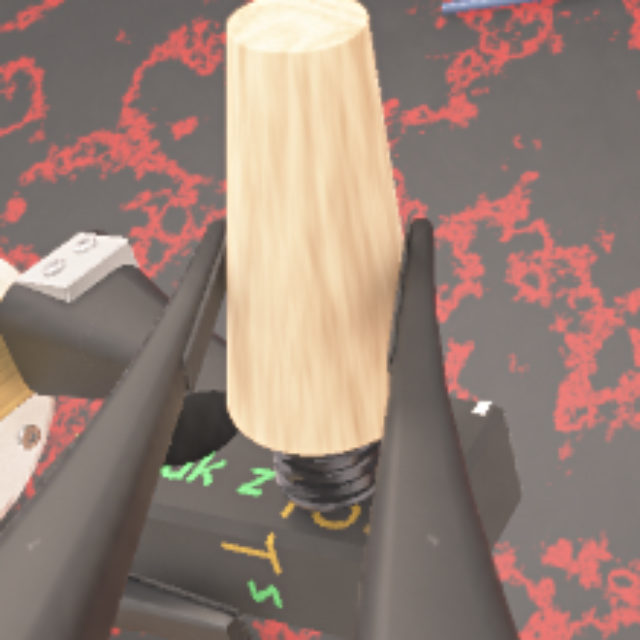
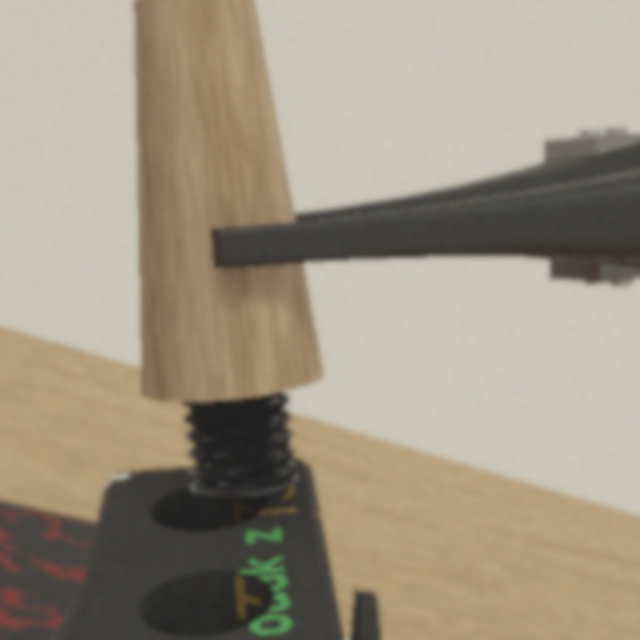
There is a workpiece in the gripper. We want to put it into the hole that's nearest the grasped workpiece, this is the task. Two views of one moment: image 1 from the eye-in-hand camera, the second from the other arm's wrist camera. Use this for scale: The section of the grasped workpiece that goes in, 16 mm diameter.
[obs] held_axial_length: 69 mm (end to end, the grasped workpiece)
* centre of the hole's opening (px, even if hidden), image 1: [352, 456]
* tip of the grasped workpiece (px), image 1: [333, 471]
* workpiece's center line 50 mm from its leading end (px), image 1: [308, 161]
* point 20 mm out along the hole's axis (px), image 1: [321, 342]
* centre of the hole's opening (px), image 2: [208, 506]
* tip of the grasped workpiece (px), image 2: [244, 486]
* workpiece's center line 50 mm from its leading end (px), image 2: [208, 139]
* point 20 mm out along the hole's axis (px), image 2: [198, 375]
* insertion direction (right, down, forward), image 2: [0.02, 0.96, 0.29]
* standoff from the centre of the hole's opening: 2.4 mm
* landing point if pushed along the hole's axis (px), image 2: [245, 501]
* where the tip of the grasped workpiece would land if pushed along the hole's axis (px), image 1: [337, 484]

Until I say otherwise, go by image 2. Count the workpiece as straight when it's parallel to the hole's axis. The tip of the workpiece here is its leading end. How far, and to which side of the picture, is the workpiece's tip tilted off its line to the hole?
2° to the right

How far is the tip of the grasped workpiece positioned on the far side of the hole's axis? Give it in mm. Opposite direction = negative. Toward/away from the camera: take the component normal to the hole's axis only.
0.6

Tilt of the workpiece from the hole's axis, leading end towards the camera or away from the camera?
towards

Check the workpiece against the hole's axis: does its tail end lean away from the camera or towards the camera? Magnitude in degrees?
away, 9 degrees

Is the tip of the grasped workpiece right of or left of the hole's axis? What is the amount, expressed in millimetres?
right, 5.4 mm
